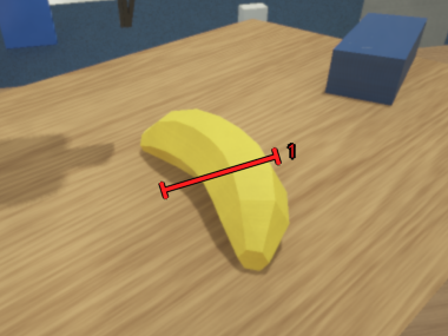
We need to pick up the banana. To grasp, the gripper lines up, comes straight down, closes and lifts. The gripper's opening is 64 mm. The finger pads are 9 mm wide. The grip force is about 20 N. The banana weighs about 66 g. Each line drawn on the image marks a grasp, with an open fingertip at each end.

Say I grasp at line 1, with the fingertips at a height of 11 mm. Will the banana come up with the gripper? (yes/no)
yes
